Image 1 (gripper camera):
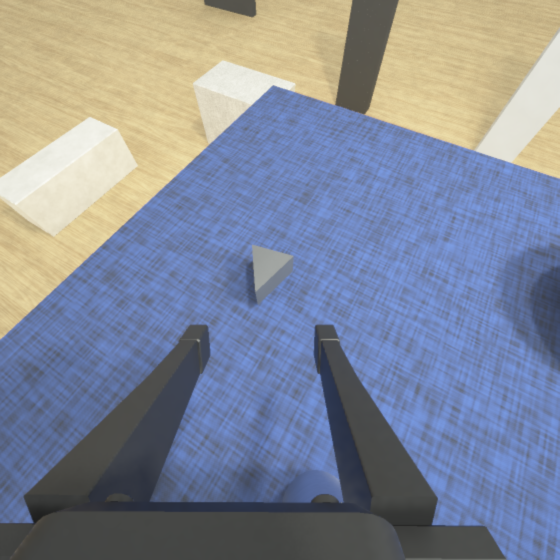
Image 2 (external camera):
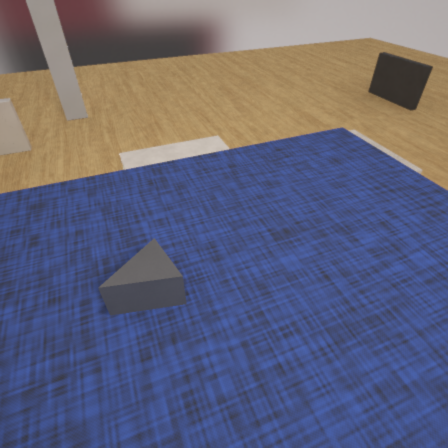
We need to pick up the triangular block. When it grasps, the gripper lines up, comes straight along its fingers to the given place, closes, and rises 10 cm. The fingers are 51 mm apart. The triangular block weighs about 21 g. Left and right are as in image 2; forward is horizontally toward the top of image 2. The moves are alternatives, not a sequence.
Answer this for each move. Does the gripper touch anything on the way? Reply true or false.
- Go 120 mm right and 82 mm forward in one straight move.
false
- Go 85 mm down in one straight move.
true
